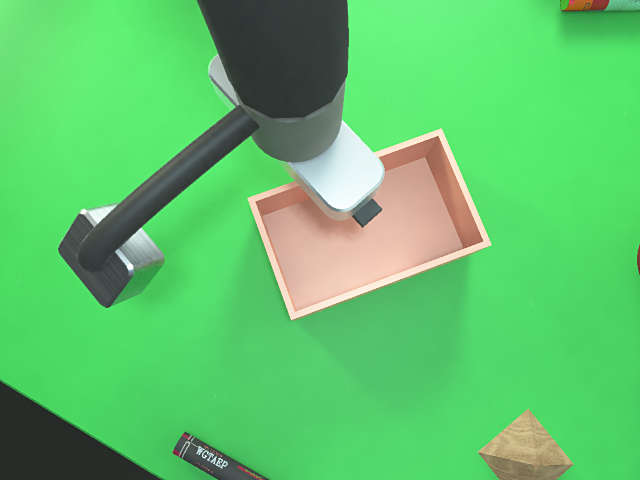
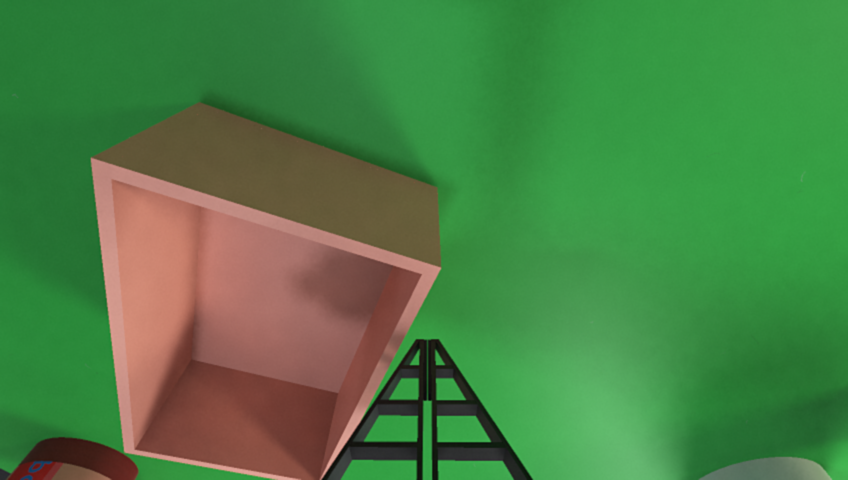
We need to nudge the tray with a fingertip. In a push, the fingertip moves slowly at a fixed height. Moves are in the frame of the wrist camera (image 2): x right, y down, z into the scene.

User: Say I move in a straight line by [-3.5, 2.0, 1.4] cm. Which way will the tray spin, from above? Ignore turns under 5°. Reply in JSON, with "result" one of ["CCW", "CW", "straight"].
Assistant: {"result": "CW"}

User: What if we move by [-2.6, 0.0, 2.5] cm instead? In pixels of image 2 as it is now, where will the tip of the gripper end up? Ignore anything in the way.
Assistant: [365, 327]

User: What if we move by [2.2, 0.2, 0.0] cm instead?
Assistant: [489, 348]
